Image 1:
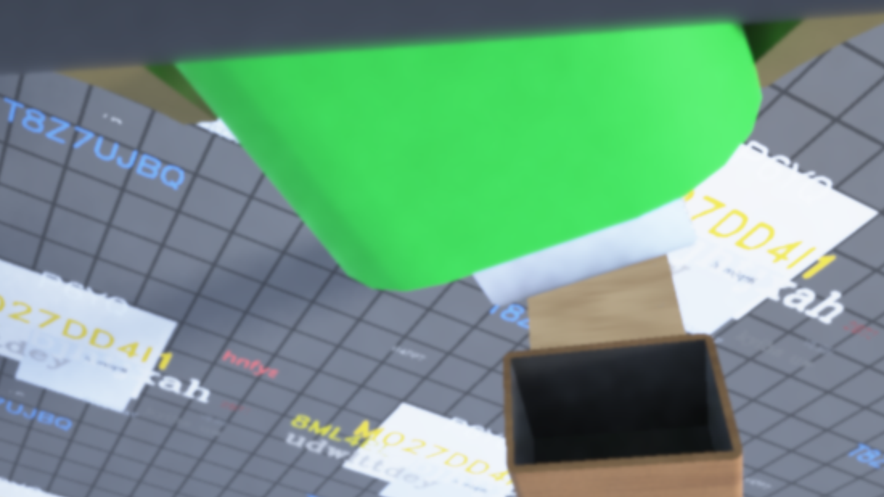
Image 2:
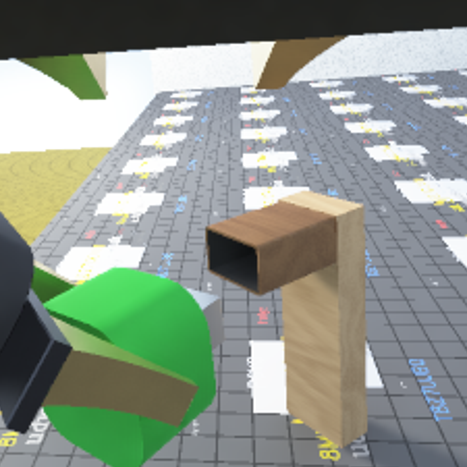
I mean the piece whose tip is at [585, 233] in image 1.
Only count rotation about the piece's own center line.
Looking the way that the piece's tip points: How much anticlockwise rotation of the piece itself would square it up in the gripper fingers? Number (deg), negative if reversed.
0
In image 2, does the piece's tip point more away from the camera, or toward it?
away
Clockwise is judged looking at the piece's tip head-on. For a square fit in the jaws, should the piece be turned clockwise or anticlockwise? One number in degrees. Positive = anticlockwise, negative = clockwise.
0
